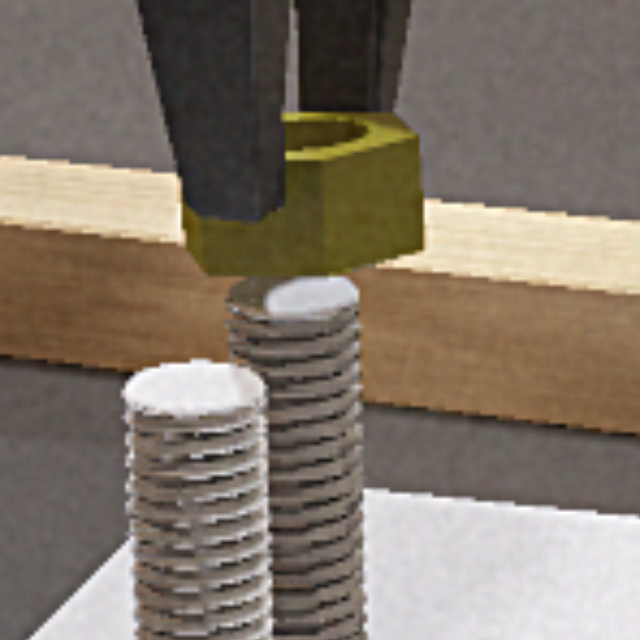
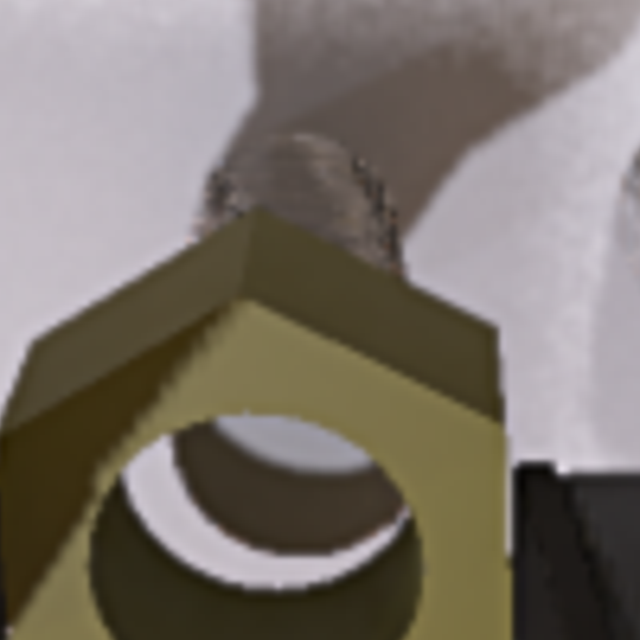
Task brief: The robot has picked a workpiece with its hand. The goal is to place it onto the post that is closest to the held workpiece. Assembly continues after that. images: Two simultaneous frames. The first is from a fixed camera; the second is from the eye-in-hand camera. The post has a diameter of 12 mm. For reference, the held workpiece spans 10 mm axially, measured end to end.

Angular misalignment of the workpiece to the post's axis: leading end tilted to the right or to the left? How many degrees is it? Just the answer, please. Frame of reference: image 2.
right, 3.8°
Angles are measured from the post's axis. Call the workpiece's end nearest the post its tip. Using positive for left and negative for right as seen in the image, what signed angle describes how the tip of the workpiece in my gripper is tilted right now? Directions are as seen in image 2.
-3.8°
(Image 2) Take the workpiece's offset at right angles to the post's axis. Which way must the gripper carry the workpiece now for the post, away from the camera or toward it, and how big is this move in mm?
Away from the camera, 0.7 mm.
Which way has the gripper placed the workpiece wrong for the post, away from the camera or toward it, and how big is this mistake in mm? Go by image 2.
Toward the camera, 0.7 mm.
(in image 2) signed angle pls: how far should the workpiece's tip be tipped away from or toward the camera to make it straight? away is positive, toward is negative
+4.2°
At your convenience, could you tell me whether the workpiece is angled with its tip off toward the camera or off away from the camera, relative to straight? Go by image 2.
Toward
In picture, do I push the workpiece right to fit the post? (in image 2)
Yes
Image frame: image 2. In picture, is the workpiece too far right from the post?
No
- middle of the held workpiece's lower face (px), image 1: [304, 250]
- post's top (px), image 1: [292, 290]
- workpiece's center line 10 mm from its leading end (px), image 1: [296, 137]
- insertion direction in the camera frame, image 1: [0.04, 0.95, 0.32]
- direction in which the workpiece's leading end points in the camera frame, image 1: [0.08, 0.97, 0.23]
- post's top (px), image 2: [302, 438]
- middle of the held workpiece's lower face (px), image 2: [271, 452]
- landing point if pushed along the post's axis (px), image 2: [271, 424]
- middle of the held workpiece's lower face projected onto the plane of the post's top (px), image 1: [304, 286]
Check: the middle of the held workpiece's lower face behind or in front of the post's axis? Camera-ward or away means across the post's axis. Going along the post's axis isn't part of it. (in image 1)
behind
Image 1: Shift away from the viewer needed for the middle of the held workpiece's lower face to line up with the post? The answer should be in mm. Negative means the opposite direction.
-1.0
